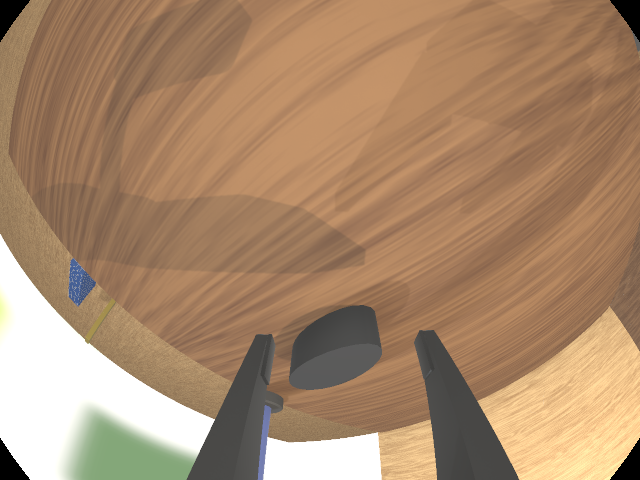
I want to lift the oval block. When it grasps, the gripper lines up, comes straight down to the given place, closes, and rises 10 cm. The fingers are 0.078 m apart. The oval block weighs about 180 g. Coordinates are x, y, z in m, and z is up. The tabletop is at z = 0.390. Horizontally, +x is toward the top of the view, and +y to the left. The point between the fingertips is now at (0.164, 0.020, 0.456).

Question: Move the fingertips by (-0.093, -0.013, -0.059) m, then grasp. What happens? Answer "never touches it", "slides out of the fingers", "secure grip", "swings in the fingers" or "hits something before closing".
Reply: hits something before closing

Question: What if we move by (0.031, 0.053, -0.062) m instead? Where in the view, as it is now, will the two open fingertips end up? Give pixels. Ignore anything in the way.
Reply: (212, 231) and (322, 229)

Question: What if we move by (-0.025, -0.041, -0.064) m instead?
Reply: (341, 291) and (431, 287)

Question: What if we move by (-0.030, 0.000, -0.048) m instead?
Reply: (289, 309) and (389, 307)
